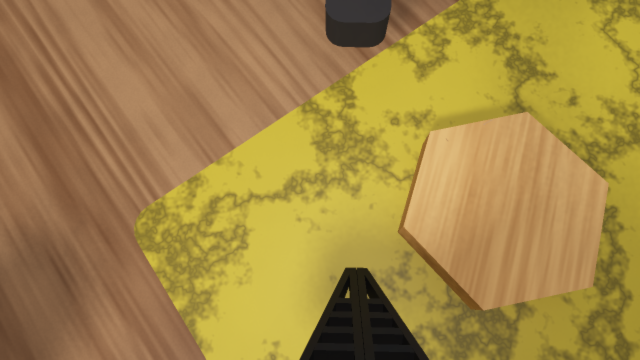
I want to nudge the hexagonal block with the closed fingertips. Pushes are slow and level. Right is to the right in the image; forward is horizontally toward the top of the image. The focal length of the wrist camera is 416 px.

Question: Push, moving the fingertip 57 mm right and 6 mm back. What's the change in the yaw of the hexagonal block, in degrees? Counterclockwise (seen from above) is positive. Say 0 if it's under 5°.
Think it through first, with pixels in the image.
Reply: The push goes from [356, 273] to [503, 288].
In the image, it goes mostly right.
The center of mass is at [499, 208].
The push's line passes below the center of mass.
Pushing right, below the center of mass, turns it counterclockwise.
Answer: 24

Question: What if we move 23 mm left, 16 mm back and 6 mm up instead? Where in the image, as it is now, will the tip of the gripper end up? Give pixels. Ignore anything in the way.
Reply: [295, 317]

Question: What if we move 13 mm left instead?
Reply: [323, 273]

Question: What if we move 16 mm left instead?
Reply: [316, 273]
